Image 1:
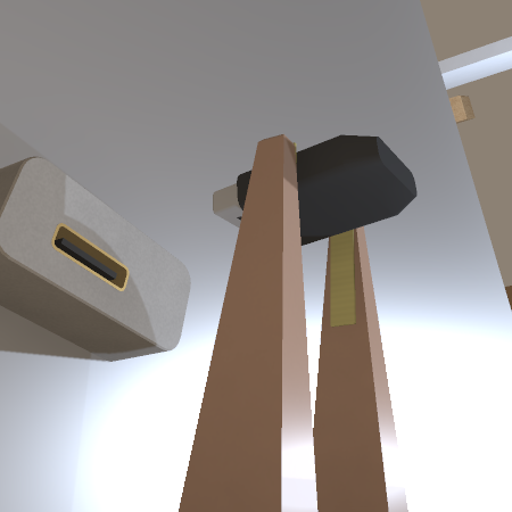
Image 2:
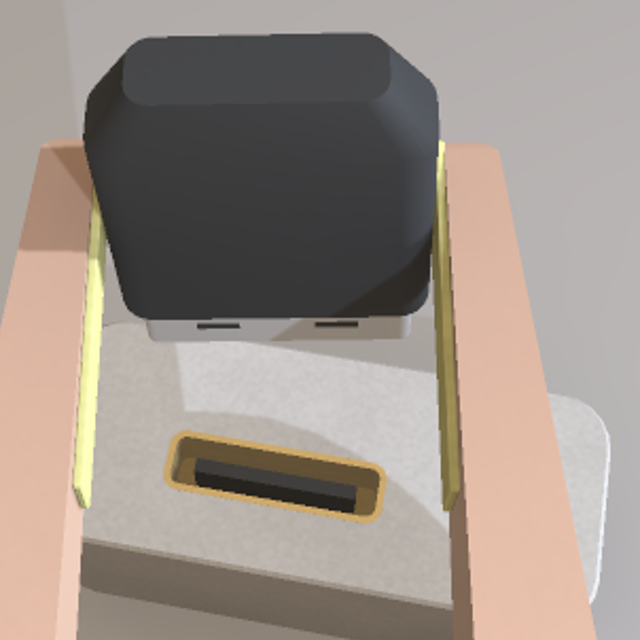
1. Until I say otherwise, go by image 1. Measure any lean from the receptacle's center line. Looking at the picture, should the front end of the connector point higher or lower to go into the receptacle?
higher
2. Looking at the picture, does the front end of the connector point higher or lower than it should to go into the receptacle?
lower
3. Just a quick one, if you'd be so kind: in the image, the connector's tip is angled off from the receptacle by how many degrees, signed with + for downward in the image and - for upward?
+3°
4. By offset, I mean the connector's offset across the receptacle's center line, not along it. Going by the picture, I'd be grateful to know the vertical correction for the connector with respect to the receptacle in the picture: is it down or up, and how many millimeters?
Up, 1.3 mm
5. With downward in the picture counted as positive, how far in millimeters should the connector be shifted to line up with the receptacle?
-1.3 mm
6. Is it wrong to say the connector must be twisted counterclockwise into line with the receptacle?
Yes
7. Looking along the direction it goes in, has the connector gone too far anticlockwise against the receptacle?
Yes
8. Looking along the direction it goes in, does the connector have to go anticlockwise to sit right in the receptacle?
No
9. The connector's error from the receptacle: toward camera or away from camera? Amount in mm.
Away from camera, 0.6 mm.
